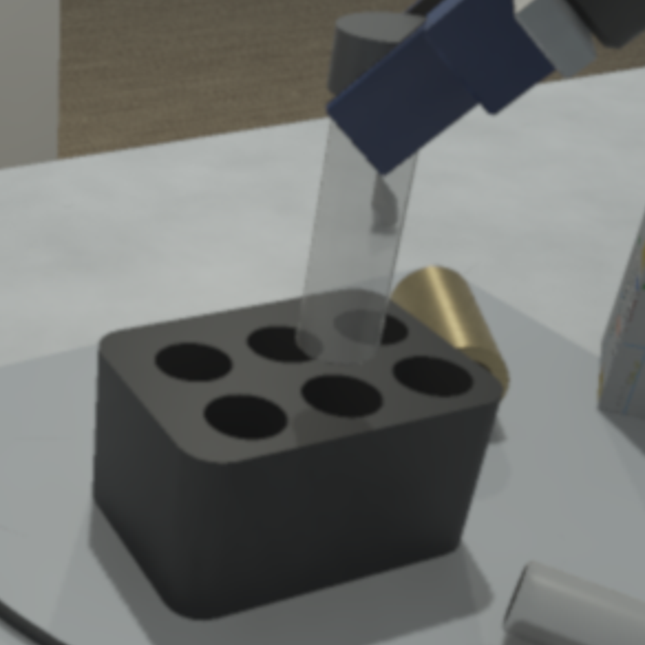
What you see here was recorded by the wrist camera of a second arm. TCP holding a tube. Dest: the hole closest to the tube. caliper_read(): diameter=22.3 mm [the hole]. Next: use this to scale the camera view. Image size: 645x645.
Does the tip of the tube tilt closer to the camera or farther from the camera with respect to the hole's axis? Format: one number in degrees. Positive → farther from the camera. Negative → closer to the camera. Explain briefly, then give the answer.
Tip at (336, 346)
50 mm back along its center line: (370, 159)
If it were straight, that would be at (370, 159)
The difference has a component of 0.0 px closer to the camera
At about 1.51 px/mm, that's 0.0 / 1.51 = 0.0 mm
Its rear end leans asin(0.0 / 50) = 0° that way
Answer: 0
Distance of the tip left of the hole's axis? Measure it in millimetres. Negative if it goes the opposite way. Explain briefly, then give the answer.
Tip at (336, 346), hole at (341, 395)
Gap along the axis ≈ 19.0 mm
Pushed straight in, it lands at (325, 408)
Its miss has a component of 14.1 px left
Scale that way ≈ 3.8 px/mm
Offset = 14.1 / 3.8 = 3.7 mm
Answer: 3.7
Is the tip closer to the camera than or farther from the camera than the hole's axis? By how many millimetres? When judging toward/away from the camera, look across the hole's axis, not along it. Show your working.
Tip at (336, 346), hole at (341, 395)
Gap along the axis ≈ 19.0 mm
Pushed straight in, it lands at (325, 408)
Its miss has a component of 15.8 px closer to the camera
Scale that way ≈ 1.94 px/mm
Offset = 15.8 / 1.94 = 8.1 mm
Answer: Closer, 8.1 mm
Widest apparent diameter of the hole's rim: 84 px
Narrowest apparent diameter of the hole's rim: 42 px
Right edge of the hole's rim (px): (383, 402)
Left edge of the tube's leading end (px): (299, 340)
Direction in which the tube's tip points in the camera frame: [-0.02, 0.82, 0.57]
